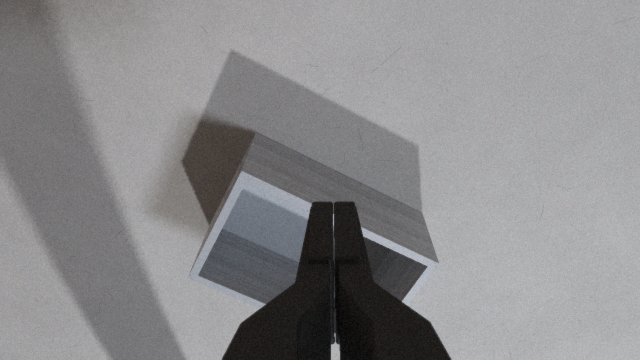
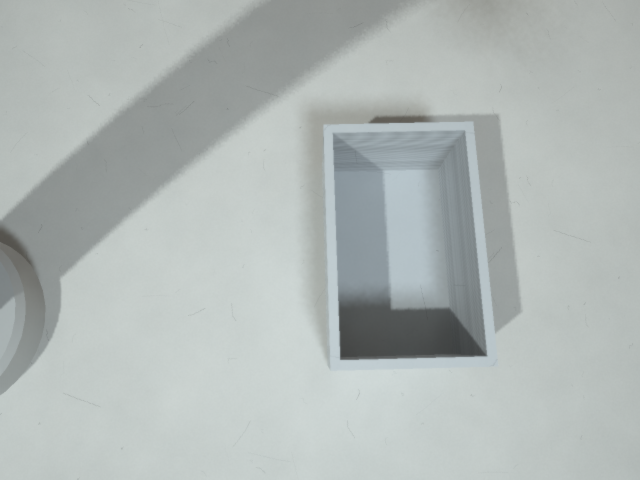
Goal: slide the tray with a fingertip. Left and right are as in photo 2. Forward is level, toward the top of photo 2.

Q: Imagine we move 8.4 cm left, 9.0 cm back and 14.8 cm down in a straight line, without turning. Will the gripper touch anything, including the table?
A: Yes
